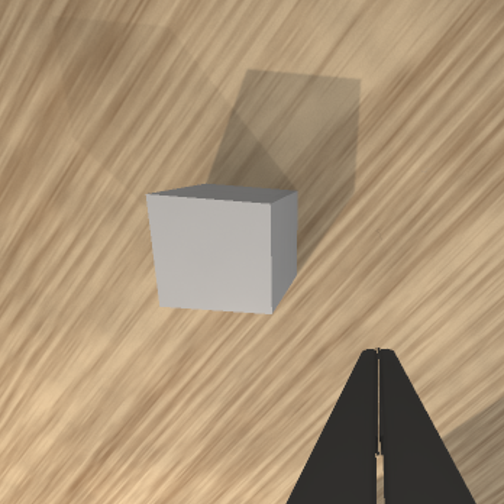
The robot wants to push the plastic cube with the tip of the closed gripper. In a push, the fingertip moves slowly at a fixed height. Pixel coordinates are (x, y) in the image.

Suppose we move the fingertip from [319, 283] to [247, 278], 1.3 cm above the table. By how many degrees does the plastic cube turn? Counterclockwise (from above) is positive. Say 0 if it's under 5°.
-45
